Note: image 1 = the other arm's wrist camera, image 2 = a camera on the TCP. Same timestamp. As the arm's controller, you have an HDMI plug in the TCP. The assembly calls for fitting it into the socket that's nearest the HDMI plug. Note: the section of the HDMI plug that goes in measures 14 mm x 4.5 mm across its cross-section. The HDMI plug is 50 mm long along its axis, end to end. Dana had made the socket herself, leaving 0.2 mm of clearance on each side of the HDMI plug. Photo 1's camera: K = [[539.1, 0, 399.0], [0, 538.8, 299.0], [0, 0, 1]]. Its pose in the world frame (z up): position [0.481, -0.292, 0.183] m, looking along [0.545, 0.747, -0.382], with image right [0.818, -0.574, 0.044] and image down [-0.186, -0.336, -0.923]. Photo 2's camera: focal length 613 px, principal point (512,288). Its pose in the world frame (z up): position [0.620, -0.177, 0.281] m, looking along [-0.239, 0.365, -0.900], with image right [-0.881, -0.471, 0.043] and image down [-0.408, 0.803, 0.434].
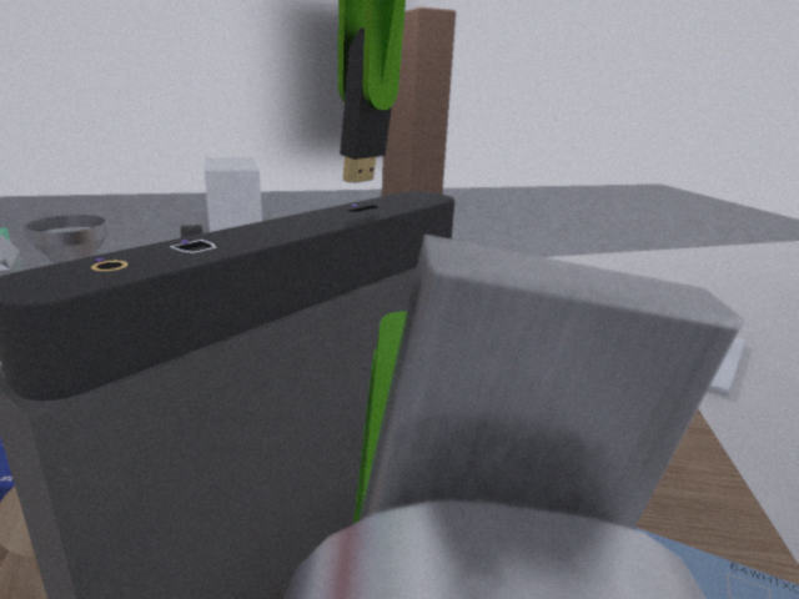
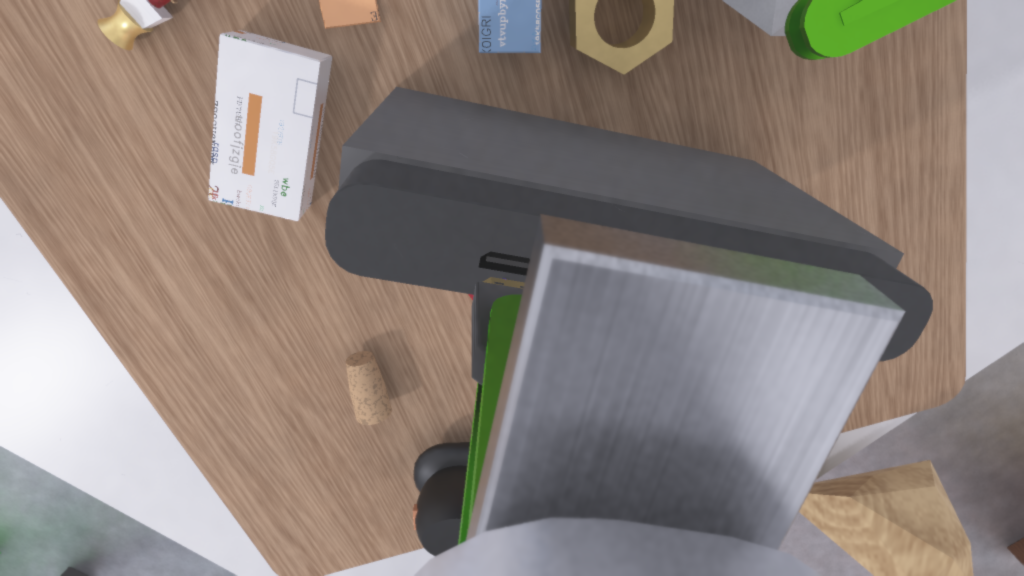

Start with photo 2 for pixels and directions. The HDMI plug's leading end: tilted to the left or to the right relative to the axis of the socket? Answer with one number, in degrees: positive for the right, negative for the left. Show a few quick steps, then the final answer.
Leading end at (509,288)
10 mm back along its center line: (511,302)
If it were straight, that would be at (510,307)
The difference has a component of 1.3 px to the right
At about 4.39 px/mm, that's 1.3 / 4.39 = 0.3 mm
Its rear end leans asin(0.3 / 10) = 2° that way, so its leading end points to the left
=> -2

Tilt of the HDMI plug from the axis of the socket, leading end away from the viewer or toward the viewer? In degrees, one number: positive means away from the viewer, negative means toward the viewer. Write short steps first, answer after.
Leading end at (509,288)
10 mm back along its center line: (511,302)
If it were straight, that would be at (510,307)
The difference has a component of 4.8 px toward the viewer
At about 3.9 px/mm, that's 4.8 / 3.9 = 1.2 mm
Its rear end leans asin(1.2 / 10) = 7° that way, so its leading end points away from the viewer
=> 7

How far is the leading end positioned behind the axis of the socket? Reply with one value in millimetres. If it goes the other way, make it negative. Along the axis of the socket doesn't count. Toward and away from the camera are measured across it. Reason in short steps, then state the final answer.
Photo 2: leading end at (509,288), socket at (507,263)
Photo 1: leading end at (360,180), socket at (364,208)
Let g be the gap along the axis, d the offset away from photo 2's camera, and s the offset to the right in photo 2
s ≈ -0.2 mm
In photo 2 it looks 6.1 mm out along the axis: 0.4 g + 0.92 d = 6.1
In photo 1 it looks 10.2 mm out along the axis: 0.97 g + 0.1 d - 0.2 s = 10.2
Solving: g = 10.3 mm, d = 2.2 mm
=> 2.2
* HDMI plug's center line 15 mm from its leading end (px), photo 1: (364,138)
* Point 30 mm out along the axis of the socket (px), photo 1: (366,124)
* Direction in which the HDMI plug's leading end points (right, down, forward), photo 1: [-0.14, 0.88, 0.44]
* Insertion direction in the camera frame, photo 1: [-0.04, 0.92, 0.38]
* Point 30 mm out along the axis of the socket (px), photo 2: (513,319)
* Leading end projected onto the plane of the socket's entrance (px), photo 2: (507,271)
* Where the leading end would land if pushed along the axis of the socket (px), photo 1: (359,207)
